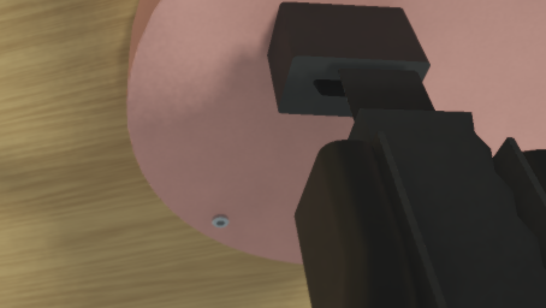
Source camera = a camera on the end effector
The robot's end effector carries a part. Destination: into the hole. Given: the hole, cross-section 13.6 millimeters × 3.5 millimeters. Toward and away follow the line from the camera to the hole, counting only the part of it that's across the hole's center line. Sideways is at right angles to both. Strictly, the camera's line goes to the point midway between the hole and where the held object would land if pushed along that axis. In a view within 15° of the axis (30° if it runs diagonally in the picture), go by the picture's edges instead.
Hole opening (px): [351, 89]
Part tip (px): [375, 75]
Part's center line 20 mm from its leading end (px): [410, 166]
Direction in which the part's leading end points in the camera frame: [0.02, -0.75, 0.66]
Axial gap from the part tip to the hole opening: 3.1 mm
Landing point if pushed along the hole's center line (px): [370, 63]
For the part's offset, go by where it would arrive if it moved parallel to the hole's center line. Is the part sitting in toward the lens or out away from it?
in
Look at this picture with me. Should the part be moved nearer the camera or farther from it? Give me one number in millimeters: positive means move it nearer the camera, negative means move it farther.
-3.8 mm
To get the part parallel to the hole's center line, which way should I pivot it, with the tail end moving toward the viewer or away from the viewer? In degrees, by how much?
0 degrees
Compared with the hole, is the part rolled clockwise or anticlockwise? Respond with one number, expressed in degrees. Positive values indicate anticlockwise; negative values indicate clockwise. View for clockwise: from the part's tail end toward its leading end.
1
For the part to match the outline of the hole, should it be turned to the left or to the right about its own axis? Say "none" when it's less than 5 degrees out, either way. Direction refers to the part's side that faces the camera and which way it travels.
none
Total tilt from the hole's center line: 0 degrees
